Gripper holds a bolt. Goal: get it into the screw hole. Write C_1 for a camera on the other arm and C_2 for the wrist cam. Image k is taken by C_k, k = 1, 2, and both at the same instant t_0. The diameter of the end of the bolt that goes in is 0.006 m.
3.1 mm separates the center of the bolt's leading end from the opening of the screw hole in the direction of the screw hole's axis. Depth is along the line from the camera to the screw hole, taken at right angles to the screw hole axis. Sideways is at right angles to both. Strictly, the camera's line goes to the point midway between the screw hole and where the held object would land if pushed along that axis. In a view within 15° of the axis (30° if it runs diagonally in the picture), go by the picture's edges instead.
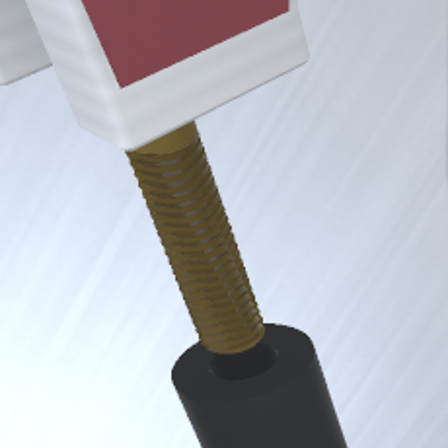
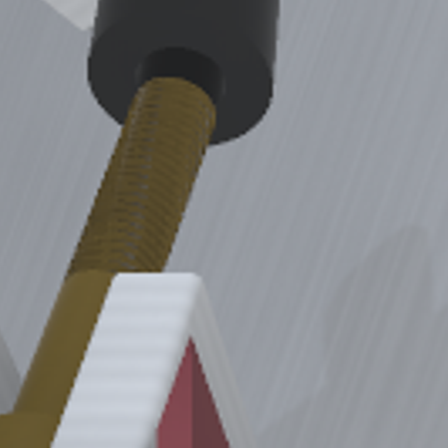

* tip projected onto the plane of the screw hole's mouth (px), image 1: (243, 361)
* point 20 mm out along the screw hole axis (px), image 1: (167, 164)

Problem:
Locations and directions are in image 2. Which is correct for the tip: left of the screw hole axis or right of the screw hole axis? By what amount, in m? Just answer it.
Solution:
left, 0.0001 m
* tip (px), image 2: (176, 107)
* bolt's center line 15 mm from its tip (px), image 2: (126, 242)

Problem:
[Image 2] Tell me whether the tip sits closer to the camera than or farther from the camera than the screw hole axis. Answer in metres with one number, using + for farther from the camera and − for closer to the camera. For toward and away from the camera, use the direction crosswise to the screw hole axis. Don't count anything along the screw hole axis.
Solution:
0.0000

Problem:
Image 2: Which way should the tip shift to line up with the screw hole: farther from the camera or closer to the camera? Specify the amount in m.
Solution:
0.0000 m
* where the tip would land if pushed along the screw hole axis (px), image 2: (179, 80)

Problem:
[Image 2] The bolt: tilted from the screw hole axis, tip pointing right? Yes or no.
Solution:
yes

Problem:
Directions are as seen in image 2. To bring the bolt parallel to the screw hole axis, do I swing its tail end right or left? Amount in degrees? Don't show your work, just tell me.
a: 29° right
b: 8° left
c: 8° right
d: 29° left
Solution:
c
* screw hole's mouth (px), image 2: (181, 81)
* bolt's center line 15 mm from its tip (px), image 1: (182, 197)
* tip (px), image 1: (233, 334)
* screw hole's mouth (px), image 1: (243, 361)
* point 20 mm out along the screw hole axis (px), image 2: (157, 271)

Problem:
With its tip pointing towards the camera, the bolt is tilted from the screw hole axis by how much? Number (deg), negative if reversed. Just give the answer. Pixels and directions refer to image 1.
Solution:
-8
